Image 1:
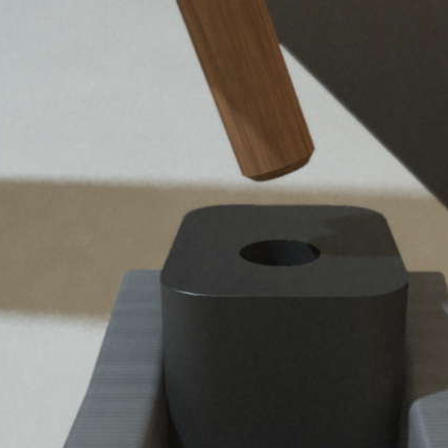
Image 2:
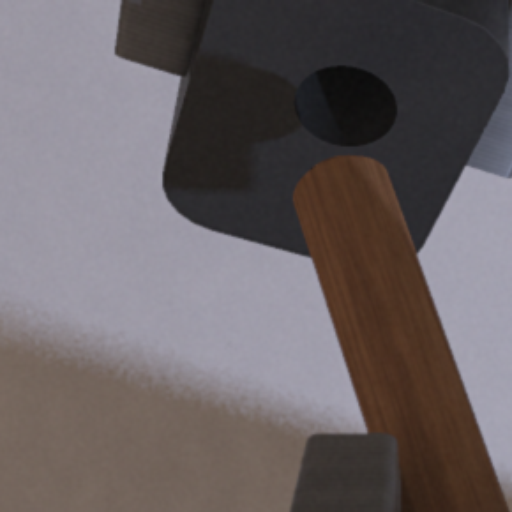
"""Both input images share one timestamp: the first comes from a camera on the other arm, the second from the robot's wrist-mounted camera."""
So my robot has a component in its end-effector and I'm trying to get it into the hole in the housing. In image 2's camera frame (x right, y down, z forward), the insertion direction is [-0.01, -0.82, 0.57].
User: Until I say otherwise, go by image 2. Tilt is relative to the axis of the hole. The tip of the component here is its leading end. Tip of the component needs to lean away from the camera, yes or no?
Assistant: Yes
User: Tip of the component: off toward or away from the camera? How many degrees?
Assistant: Toward, 7°
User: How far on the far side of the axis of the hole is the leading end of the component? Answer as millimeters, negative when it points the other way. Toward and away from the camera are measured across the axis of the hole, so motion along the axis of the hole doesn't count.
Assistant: 0
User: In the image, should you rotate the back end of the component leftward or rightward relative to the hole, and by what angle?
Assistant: Leftward, 19°
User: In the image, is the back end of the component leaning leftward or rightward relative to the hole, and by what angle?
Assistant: Rightward, 19°
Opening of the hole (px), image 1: [280, 252]
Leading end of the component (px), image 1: [281, 170]
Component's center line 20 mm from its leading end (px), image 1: [227, 19]
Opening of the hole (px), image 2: [345, 107]
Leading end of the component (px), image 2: [337, 179]
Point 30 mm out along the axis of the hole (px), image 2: [328, 315]
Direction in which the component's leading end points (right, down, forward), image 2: [-0.31, -0.86, 0.40]
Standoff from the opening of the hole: 11 mm
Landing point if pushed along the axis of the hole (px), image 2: [344, 106]
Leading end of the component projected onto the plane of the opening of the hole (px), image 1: [281, 252]
